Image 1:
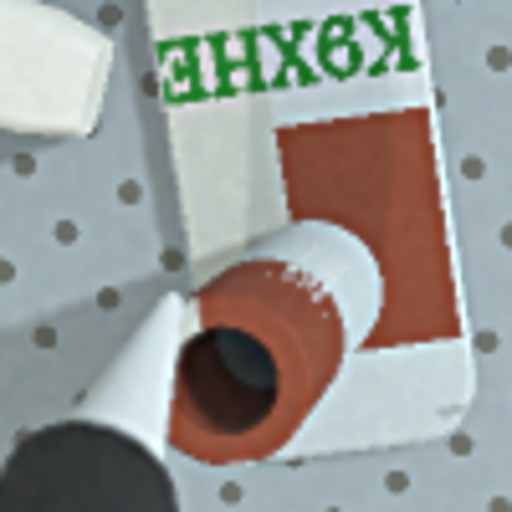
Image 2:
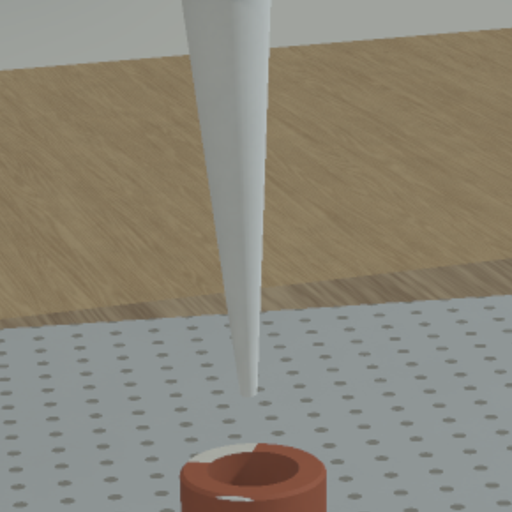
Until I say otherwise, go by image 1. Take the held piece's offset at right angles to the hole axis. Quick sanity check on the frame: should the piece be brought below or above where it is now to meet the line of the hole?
Below

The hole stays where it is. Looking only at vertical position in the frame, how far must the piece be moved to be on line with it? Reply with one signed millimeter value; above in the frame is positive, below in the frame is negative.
-7.4 mm

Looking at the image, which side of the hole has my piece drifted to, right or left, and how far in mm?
Left, 3.4 mm

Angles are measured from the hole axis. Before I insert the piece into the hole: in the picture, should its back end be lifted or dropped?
Lifted

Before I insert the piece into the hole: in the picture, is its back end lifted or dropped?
Dropped

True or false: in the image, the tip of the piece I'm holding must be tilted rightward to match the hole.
True
